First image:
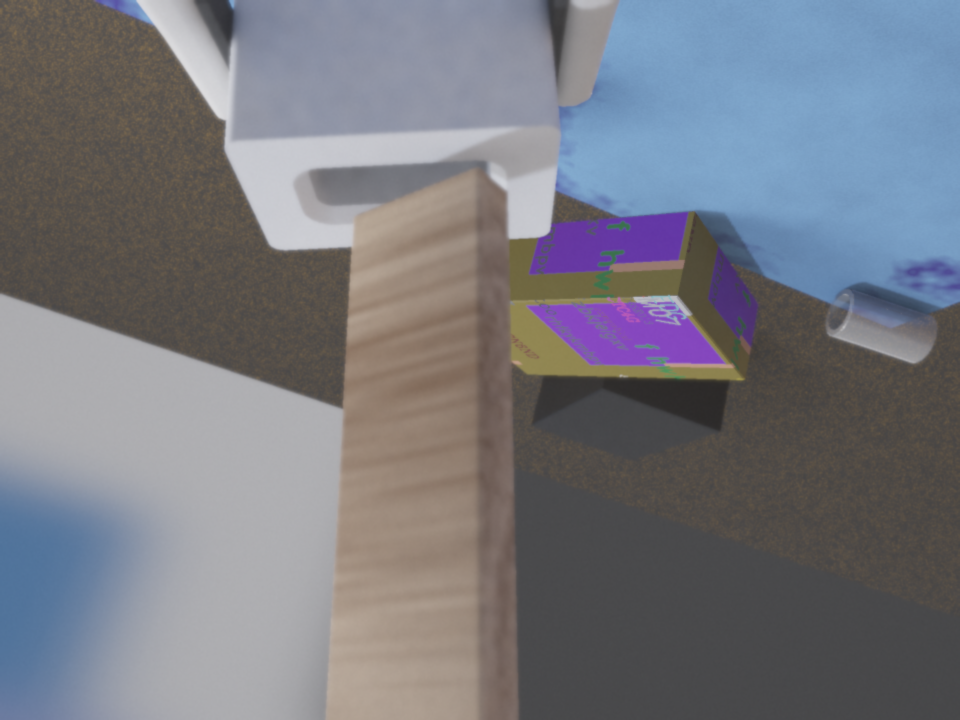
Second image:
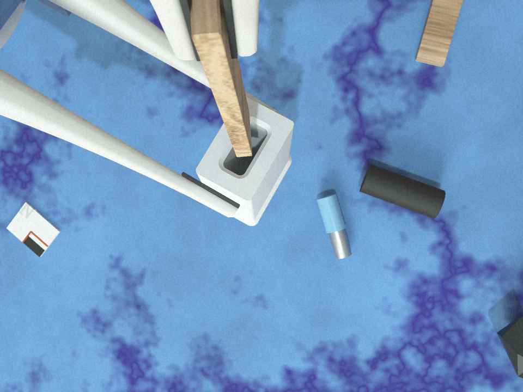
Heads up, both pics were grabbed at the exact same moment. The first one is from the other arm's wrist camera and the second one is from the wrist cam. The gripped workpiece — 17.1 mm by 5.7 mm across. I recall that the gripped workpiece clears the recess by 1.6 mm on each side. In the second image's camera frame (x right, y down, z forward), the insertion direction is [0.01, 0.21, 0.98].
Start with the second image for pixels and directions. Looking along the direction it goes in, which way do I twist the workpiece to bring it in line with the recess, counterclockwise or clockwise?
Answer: Twist it 33° clockwise.
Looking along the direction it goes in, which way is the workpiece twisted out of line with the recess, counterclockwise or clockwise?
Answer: It's twisted 33° counterclockwise out of line.
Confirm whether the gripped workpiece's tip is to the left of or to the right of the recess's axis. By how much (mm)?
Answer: 0 mm
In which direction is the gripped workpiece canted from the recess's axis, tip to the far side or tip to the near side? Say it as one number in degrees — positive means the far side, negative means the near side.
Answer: 1
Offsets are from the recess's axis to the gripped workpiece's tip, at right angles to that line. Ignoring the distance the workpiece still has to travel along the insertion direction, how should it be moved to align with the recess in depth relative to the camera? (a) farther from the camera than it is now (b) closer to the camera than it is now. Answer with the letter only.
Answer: b
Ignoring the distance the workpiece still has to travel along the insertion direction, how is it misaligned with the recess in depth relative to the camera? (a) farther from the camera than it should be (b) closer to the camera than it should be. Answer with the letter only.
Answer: a
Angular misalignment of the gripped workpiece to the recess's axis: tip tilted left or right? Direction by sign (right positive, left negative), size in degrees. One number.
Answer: 3
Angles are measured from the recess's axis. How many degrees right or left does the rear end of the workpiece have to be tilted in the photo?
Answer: 3° right.
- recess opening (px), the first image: (402, 194)
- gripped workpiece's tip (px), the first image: (429, 201)
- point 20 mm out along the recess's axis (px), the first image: (405, 359)
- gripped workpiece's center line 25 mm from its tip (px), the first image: (425, 418)
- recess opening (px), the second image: (245, 147)
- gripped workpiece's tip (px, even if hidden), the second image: (243, 134)
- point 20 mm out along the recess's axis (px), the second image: (242, 128)
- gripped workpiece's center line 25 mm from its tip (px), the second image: (236, 109)
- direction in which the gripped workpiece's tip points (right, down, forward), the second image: [0.05, 0.19, 0.98]
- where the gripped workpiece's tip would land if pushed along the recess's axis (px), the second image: (243, 136)
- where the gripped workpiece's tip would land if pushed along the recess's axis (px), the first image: (428, 180)
